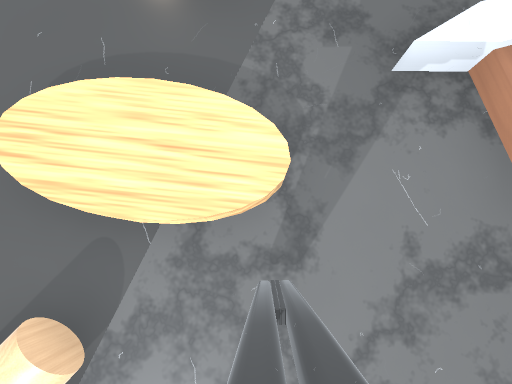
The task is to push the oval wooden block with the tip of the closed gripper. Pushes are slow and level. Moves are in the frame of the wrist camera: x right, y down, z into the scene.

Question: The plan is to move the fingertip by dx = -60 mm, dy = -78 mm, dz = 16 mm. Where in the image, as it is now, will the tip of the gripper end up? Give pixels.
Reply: (173, 148)

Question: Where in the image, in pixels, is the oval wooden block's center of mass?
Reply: (146, 151)

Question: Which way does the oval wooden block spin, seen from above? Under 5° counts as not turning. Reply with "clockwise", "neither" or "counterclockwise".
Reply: counterclockwise
